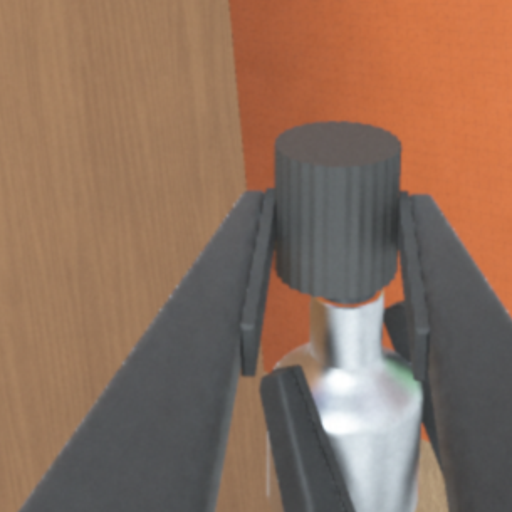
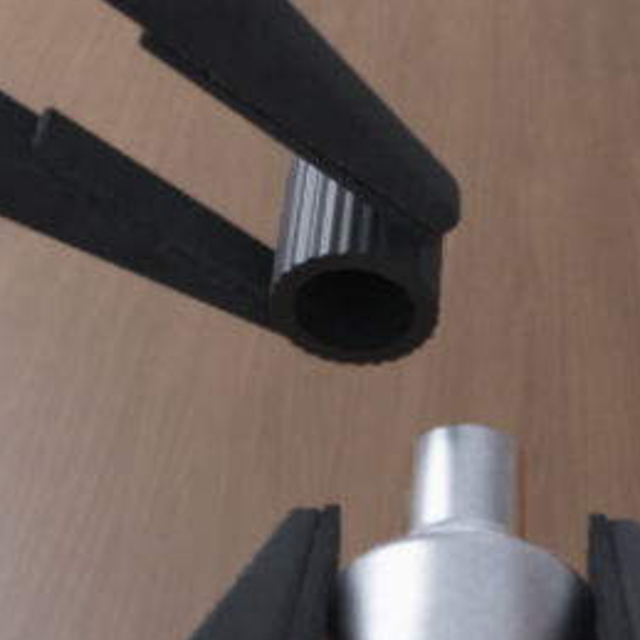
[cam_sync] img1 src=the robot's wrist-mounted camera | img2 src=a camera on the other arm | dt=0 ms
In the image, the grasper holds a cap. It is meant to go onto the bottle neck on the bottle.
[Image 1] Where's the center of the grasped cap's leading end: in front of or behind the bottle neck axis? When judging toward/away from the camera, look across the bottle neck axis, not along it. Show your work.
Image 1: leading end at (335, 267), bottle neck at (346, 288)
Image 2: leading end at (354, 311), bottle neck at (466, 459)
Let g be the gap along the axis, d the offset away from image 1's camera, and s the offset to the right in image 1
s ≈ -1.8 mm
In image 1 it looks 3.0 mm out along the axis: 0.87 g + 0.49 d = 3.0
In image 2 it looks 14.8 mm out along the axis: 0.81 g - 0.4 d + 0.43 s = 14.8
Solving: g = 11.9 mm, d = -14.9 mm
Final answer: in front

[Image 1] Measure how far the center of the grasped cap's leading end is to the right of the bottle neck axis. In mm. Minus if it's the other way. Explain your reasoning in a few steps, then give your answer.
Leading end at (335, 267), bottle neck at (346, 288)
Gap along the axis ≈ 11.9 mm
Pushed straight on, it lands at (334, 339)
Its miss has a component of 11.3 px to the left
Scale that way ≈ 6.45 px/mm
Offset = 11.3 / 6.45 = 1.8 mm
Final answer: -1.8
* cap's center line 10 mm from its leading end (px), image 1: (337, 203)
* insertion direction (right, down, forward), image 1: [-0.01, 0.96, 0.26]
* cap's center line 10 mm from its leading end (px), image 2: (361, 242)
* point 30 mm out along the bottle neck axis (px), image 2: (473, 250)
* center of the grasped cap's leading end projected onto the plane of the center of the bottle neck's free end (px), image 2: (344, 401)

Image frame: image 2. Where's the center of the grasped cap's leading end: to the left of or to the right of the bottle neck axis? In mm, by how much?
left, 12.6 mm
